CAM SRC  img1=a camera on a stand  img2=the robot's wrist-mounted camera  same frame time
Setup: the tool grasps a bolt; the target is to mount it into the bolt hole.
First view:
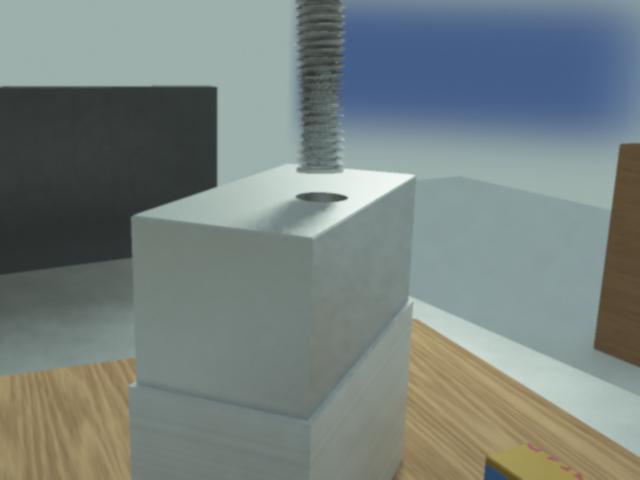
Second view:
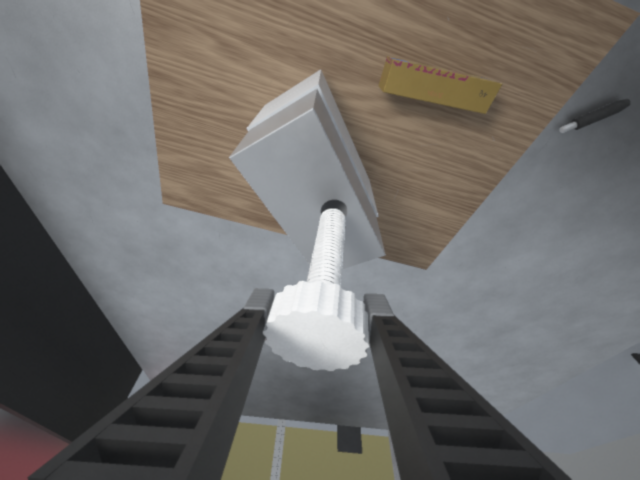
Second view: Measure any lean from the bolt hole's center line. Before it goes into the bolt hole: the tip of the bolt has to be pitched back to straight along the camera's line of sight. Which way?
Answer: Toward the lens
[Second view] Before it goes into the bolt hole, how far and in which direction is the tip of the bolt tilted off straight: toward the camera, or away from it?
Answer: 3° away from the camera
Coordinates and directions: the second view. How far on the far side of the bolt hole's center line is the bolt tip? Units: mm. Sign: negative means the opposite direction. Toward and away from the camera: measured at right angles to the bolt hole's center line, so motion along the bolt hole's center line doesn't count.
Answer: +1
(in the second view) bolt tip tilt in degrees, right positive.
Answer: 5
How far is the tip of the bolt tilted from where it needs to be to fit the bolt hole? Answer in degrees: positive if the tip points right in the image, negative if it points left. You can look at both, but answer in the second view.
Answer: +5°
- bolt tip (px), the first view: (319, 172)
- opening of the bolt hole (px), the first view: (321, 197)
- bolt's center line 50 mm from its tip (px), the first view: (320, 10)
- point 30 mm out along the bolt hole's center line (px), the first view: (325, 102)
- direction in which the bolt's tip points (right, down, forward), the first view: [0.00, 0.99, 0.16]
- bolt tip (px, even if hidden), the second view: (333, 219)
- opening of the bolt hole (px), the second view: (334, 211)
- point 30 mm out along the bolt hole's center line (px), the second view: (334, 241)
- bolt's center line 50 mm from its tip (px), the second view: (324, 276)
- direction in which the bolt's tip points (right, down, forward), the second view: [0.14, -0.61, 0.78]
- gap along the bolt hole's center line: 8 mm
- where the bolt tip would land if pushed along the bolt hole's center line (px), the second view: (333, 212)
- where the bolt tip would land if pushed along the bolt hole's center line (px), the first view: (319, 196)
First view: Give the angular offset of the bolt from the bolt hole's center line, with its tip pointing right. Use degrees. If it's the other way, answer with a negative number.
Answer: +2
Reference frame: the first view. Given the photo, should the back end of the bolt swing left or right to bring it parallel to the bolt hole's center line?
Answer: right
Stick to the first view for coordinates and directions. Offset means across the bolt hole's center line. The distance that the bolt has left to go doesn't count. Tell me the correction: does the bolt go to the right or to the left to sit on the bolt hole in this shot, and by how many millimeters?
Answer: To the right, 1 millimeter
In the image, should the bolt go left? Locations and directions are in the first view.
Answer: No
